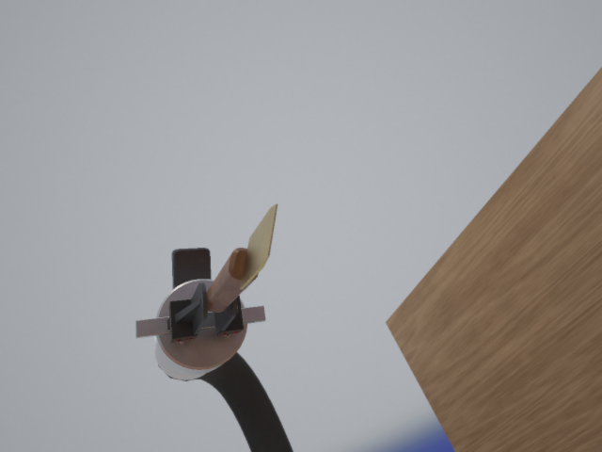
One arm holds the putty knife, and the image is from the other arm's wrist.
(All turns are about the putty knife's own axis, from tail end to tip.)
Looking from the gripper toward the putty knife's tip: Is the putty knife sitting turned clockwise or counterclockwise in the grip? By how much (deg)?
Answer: Counterclockwise, 17 degrees
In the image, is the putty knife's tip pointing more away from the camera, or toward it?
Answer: Toward
